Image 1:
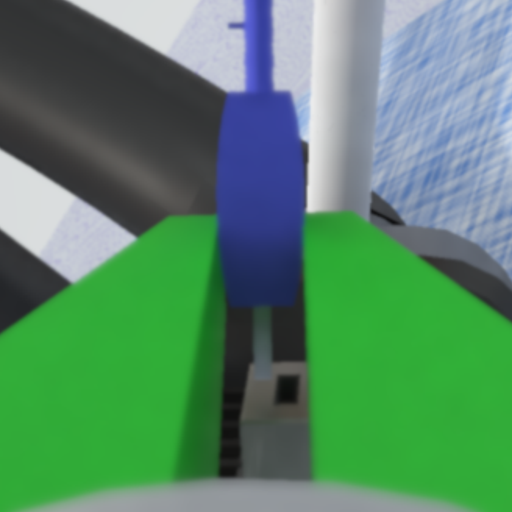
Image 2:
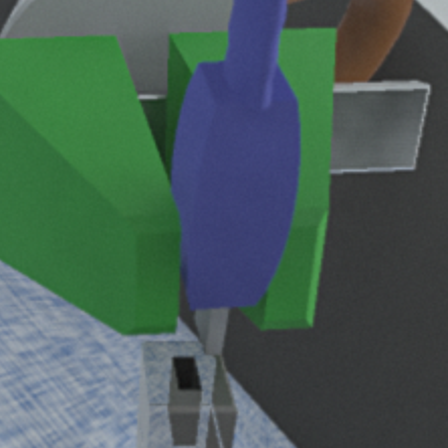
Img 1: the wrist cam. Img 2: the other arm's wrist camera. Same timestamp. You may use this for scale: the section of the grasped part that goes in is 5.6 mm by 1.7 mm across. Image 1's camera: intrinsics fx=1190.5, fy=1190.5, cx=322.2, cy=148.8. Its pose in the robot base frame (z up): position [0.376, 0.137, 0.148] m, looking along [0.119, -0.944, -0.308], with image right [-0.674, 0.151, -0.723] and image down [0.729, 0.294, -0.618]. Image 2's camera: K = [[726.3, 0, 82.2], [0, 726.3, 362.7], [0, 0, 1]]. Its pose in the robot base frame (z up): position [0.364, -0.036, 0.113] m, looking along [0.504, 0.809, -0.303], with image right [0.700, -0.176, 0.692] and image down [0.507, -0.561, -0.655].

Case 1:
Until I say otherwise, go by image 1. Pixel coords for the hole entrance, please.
x=287, y=389

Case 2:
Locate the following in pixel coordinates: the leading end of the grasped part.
x=263, y=372

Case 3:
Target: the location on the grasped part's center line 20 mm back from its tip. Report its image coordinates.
x=260, y=180

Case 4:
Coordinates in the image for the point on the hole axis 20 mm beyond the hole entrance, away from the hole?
x=277, y=212

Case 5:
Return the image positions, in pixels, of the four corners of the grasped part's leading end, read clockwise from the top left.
x=254, y=365, x=271, y=365, x=271, y=379, x=254, y=379

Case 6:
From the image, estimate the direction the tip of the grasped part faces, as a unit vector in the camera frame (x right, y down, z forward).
[0.01, 1.00, 0.07]

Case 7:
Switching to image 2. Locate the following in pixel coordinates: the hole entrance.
x=186, y=372

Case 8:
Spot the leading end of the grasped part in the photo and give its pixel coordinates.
x=207, y=336

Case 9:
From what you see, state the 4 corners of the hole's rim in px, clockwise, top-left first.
x=172, y=355, x=194, y=355, x=202, y=390, x=178, y=390

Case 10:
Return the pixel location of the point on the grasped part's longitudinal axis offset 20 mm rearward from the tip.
x=231, y=178

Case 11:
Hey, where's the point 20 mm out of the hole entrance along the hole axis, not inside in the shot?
x=204, y=196

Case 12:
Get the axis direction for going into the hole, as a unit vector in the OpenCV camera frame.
[0.00, 0.82, 0.57]

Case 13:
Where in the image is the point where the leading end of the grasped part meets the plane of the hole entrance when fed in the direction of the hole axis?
x=204, y=361

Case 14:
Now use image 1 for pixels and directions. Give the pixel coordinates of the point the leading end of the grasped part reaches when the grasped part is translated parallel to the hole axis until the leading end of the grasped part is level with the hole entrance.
x=264, y=399

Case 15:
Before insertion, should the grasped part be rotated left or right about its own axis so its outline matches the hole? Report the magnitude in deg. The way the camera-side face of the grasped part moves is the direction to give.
5° left

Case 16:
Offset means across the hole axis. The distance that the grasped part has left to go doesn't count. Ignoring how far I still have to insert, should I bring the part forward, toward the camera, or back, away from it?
I should bring it back.

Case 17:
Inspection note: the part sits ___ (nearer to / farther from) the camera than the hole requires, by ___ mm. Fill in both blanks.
Nearer to, 2.0 mm

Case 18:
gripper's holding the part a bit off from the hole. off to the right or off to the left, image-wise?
to the left

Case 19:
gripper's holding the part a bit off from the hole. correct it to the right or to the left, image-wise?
to the right

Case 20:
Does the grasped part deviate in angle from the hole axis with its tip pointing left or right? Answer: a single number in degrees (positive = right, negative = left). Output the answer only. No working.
-3

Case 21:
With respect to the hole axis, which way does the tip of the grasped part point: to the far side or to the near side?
Near side

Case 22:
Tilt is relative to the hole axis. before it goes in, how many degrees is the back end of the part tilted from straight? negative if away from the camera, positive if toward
-13°
